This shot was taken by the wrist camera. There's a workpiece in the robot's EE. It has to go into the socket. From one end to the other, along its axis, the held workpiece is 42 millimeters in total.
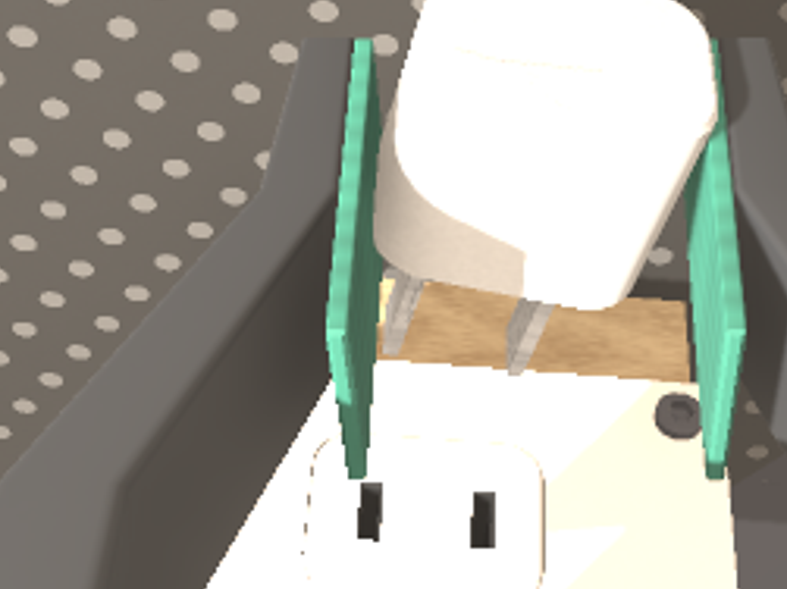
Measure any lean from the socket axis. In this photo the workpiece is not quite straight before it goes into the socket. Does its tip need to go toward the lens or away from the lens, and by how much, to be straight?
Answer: Away from the lens, 2.3°
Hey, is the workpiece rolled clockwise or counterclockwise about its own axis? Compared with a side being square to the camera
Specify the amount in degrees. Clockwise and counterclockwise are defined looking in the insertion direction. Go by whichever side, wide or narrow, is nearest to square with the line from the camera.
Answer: counterclockwise, 15.8 deg
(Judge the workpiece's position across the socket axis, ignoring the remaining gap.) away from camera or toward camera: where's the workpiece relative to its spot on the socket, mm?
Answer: away from camera, 2.1 mm
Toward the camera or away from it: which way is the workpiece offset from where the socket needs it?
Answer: Away
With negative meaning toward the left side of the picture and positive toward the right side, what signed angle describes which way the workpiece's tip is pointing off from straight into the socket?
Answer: -9.3°
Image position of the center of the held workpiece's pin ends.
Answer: (452, 343)
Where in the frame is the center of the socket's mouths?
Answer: (426, 515)
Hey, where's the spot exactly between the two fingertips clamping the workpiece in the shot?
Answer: (536, 119)
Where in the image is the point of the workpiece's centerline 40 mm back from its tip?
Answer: (569, 58)
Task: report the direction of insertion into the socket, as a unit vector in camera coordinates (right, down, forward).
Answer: [-0.12, 0.68, 0.73]
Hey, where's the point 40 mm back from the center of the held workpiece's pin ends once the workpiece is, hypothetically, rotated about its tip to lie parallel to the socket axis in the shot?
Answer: (492, 55)
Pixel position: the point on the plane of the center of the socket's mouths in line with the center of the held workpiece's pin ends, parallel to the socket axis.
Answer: (430, 499)
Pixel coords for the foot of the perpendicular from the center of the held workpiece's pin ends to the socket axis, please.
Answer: (448, 360)
